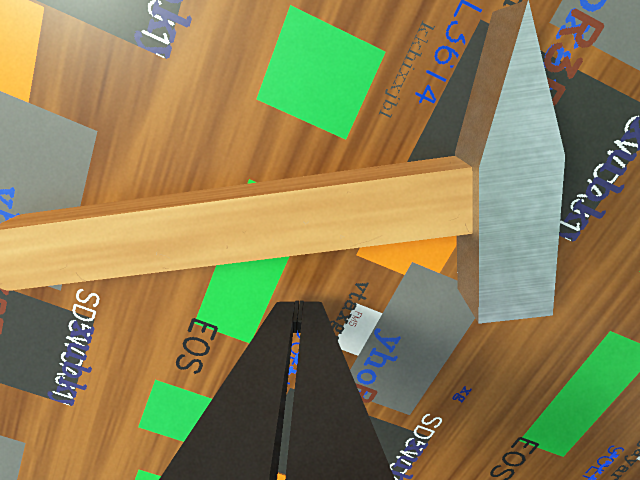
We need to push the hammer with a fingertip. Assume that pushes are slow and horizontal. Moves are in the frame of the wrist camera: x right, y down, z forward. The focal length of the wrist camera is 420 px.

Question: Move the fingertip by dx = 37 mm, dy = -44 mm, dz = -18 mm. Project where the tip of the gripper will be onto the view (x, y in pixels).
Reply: (402, 188)

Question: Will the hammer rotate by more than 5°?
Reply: Yes.

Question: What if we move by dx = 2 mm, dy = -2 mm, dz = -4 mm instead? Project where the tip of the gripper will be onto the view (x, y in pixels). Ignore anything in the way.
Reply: (304, 301)

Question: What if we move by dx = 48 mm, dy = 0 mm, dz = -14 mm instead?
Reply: (429, 312)

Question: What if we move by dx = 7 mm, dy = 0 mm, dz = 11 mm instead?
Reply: (317, 300)

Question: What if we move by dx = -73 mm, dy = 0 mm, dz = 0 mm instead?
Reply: (113, 306)
